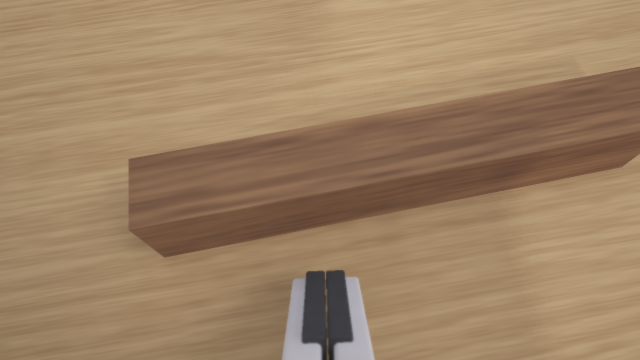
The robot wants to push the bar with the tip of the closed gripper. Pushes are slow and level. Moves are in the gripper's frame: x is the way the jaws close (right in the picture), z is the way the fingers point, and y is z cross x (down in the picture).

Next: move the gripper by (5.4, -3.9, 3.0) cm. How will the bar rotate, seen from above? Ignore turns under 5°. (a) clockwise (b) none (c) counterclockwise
c
